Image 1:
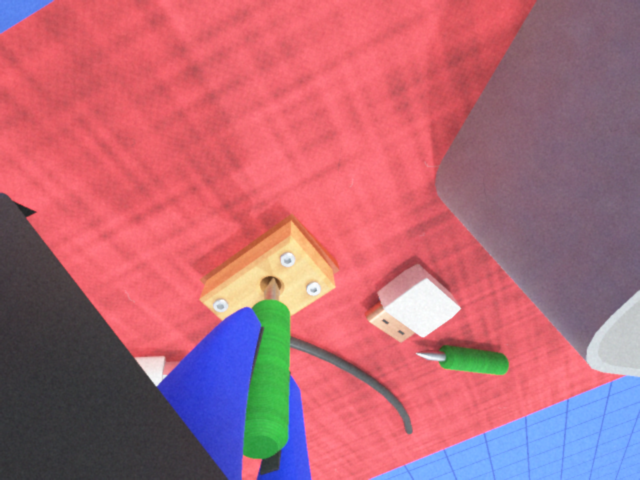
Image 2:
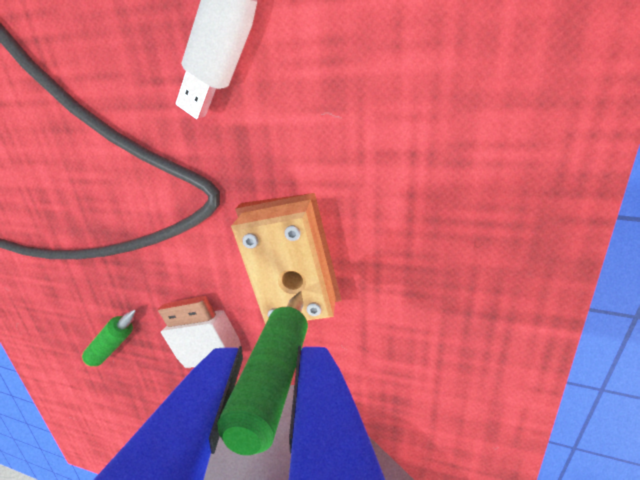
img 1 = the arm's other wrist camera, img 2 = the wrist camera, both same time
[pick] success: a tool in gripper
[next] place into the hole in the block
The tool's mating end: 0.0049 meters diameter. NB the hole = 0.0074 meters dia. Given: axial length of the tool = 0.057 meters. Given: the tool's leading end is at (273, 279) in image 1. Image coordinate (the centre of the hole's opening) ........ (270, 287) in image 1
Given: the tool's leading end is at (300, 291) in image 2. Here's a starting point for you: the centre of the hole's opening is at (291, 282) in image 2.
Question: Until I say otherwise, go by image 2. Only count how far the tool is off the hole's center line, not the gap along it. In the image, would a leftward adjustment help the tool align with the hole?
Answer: Yes
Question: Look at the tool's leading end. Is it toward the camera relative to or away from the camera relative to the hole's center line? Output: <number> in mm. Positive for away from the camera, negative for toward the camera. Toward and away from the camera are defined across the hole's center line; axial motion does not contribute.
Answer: 2
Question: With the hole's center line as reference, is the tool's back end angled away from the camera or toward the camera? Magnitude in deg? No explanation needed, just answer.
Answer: Toward, 0.4°
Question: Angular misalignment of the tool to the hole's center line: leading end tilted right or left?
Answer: Right
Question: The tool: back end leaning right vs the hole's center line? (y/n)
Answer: No
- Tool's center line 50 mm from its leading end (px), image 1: (261, 413)
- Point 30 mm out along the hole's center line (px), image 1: (263, 348)
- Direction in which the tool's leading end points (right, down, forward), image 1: [-0.06, -0.49, 0.87]
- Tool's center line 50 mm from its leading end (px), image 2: (253, 410)
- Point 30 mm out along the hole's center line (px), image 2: (272, 340)
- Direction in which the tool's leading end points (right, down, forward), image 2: [0.15, -0.38, 0.91]
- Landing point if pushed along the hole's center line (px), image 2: (301, 289)
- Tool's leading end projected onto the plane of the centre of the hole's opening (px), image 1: (273, 276)
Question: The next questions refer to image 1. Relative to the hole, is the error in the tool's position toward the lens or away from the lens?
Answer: Toward the lens
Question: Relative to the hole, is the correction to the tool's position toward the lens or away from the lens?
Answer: Away from the lens
